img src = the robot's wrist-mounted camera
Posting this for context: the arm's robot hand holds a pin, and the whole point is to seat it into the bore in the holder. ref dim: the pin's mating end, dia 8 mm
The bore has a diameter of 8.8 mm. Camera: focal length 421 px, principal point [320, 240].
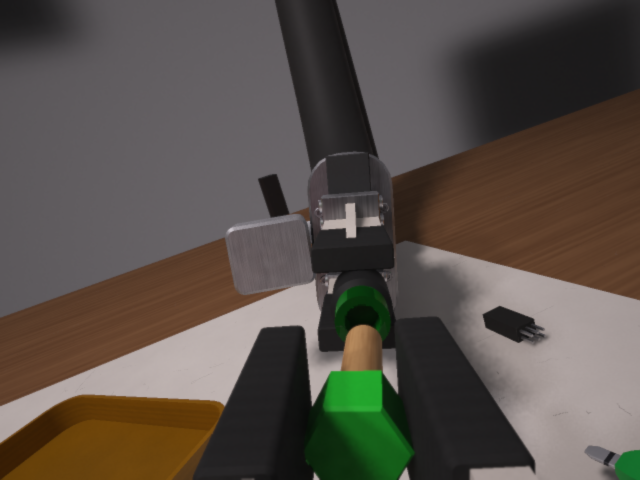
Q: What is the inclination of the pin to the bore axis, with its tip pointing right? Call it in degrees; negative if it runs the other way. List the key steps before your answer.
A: Tip at [363, 342]
30 mm back along its center line: [357, 423]
If it were straight, that would be at [369, 423]
The difference has a component of 11.6 px left
At about 6.58 px/mm, that's 11.6 / 6.58 = 1.8 mm
Its tail end leans asin(1.8 / 30) = 3° that way, so its tip points right
Answer: +3
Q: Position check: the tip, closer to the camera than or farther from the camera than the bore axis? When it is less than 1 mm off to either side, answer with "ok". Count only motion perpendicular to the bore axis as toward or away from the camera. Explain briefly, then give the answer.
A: Tip at [363, 342], bore at [362, 322]
Gap along the axis ≈ 11.4 mm
Pushed straight in, it lands at [362, 323]
Its miss has a component of 0.4 px farther from the camera
Scale that way ≈ 3.82 px/mm
Offset = 0.4 / 3.82 = 0.1 mm
Answer: ok
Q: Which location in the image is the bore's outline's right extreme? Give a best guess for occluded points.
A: [380, 321]
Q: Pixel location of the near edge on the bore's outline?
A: [361, 305]
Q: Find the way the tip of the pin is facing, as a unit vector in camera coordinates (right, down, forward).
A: [0.13, -0.18, 0.98]
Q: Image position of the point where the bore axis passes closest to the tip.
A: [363, 341]
